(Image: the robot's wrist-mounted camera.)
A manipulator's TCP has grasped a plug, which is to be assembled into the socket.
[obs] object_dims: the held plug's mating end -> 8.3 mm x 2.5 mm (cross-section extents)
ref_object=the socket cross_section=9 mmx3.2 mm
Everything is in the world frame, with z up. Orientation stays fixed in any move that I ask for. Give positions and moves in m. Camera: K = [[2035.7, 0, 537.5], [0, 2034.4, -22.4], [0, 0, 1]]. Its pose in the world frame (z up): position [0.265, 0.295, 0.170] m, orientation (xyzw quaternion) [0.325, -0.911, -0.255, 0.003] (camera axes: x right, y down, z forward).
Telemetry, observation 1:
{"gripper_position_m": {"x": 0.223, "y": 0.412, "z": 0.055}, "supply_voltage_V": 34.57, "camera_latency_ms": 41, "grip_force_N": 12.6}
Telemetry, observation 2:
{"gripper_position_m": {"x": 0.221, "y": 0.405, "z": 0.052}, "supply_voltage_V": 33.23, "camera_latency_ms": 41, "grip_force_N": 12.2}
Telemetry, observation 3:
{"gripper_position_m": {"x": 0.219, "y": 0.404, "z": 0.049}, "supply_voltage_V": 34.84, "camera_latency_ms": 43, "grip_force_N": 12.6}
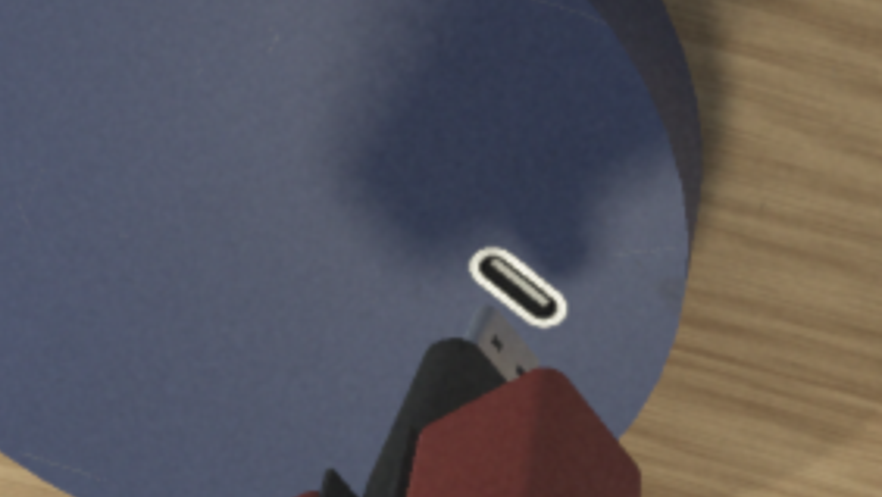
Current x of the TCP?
0.219
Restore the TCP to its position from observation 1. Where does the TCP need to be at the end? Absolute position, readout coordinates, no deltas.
{"x": 0.223, "y": 0.412, "z": 0.055}
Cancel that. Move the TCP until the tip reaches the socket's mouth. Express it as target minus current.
{"x": 0.000, "y": 0.001, "z": -0.008}
